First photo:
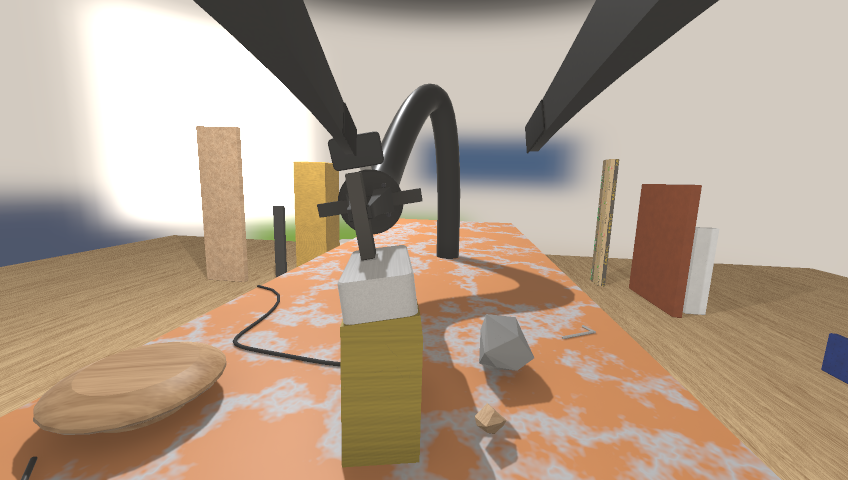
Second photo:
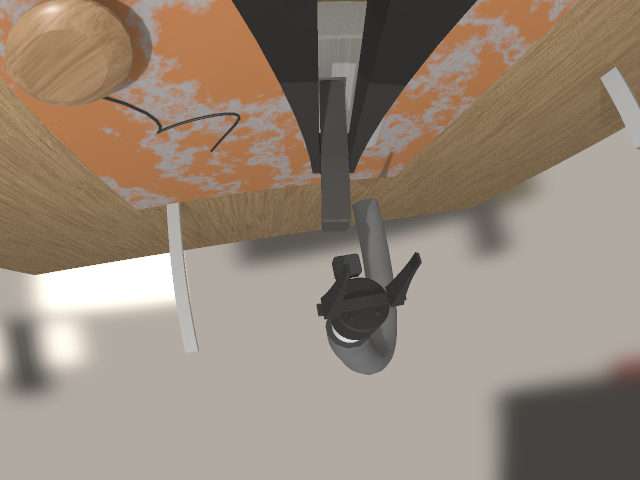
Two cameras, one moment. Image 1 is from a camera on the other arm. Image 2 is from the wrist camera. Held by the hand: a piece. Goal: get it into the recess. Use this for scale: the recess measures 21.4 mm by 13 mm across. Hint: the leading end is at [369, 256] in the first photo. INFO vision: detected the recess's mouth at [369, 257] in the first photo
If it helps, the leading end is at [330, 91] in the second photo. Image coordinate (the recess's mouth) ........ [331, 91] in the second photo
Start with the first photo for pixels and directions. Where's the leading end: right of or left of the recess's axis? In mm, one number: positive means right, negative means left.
0
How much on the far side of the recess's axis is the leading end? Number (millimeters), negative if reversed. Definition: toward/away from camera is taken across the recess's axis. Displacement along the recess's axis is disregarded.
0
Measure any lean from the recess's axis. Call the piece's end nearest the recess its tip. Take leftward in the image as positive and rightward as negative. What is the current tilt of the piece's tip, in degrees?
-2.7°
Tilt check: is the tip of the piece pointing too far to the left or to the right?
right
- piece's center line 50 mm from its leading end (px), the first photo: [357, 194]
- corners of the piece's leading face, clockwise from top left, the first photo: [364, 255], [375, 253], [374, 258], [362, 260]
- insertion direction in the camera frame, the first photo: [0.10, 0.98, 0.17]
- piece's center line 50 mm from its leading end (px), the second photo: [334, 188]
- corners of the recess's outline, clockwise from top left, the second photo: [317, 78], [346, 76], [344, 104], [318, 105]
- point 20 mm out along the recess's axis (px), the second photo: [335, 125]
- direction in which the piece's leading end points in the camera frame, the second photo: [-0.01, -0.98, 0.17]
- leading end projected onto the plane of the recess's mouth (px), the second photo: [330, 91]
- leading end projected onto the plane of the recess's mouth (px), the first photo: [369, 257]
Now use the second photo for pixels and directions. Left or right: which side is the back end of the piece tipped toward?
Left
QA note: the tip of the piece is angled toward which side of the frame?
Right
